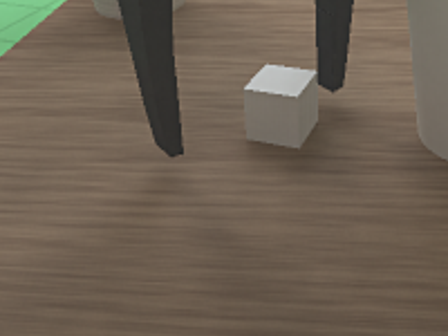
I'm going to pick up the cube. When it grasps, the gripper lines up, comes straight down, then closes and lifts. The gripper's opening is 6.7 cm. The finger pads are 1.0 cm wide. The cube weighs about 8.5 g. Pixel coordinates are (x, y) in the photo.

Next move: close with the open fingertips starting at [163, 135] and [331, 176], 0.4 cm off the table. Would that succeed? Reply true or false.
false
